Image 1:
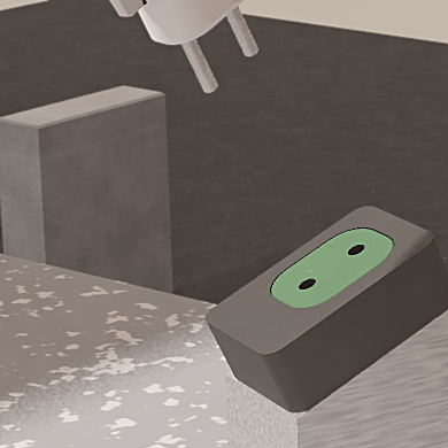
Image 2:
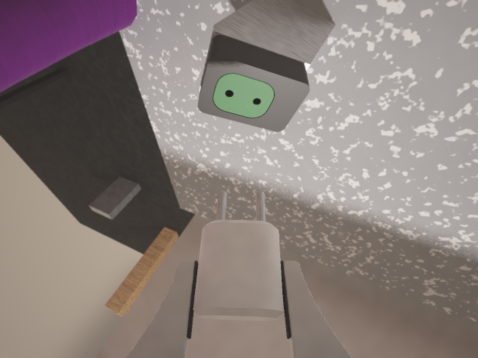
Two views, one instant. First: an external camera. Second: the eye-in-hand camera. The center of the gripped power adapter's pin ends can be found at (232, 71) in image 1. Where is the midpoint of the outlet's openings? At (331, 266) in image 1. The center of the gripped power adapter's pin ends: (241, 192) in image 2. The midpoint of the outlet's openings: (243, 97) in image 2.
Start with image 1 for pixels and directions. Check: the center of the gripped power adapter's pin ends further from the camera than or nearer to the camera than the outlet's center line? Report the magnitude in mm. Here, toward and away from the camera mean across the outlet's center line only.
1 mm further
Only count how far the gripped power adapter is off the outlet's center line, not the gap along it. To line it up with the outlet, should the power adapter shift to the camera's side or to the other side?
the camera's side
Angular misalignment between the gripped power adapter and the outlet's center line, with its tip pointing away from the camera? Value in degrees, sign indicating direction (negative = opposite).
0.0
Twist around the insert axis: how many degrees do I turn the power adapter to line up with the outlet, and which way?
18.2°, clockwise
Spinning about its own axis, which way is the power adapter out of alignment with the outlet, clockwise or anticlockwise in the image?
It's out anticlockwise.
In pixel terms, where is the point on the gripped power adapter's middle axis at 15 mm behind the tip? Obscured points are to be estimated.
(211, 27)
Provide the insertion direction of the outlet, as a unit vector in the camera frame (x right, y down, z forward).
[0.35, 0.80, 0.49]
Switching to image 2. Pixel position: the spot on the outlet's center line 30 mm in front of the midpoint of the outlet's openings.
(242, 131)
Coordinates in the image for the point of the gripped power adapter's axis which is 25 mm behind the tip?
(240, 240)
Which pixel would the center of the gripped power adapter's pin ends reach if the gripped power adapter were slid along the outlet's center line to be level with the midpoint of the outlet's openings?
(243, 100)
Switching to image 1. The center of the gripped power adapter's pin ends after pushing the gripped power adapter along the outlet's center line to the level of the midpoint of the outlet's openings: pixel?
(325, 267)
